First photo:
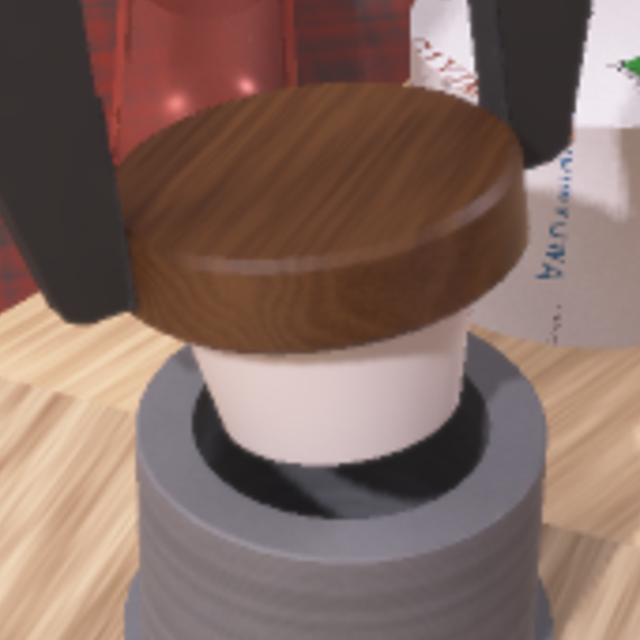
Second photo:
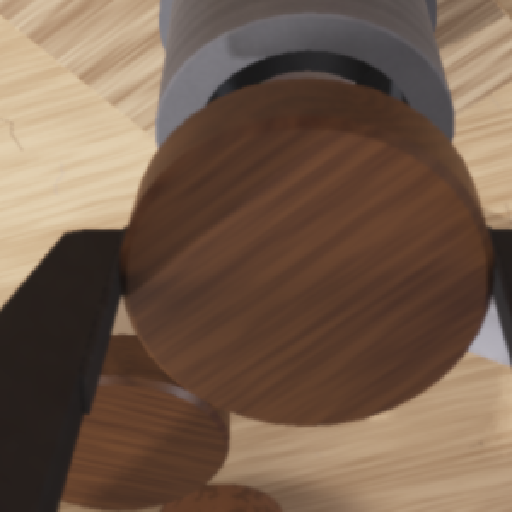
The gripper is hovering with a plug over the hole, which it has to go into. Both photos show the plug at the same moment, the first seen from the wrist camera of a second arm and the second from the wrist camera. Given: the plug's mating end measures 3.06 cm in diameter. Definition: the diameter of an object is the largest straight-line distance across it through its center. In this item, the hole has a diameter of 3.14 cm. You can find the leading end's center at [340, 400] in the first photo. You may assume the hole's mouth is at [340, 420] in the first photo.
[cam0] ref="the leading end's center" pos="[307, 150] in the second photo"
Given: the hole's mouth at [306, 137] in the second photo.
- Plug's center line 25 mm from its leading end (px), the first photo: [310, 185]
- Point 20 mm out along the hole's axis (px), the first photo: [343, 265]
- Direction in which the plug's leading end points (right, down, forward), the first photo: [0.14, 0.91, 0.38]
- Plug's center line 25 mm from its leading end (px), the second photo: [307, 272]
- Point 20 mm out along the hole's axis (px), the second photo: [313, 250]
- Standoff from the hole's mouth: 2.6 mm
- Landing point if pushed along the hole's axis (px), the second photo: [306, 137]
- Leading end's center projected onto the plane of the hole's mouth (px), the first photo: [340, 420]

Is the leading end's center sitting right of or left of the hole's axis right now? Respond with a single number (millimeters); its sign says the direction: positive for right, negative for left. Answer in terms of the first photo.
0.0

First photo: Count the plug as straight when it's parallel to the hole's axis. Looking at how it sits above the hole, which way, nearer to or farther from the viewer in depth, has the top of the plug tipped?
Away from the viewer

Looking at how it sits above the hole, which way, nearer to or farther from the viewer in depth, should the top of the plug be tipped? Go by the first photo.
Toward the viewer

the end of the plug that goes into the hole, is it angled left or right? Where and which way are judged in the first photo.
right

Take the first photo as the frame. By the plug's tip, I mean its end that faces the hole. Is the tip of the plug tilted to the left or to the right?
The tip is tilted to the right.
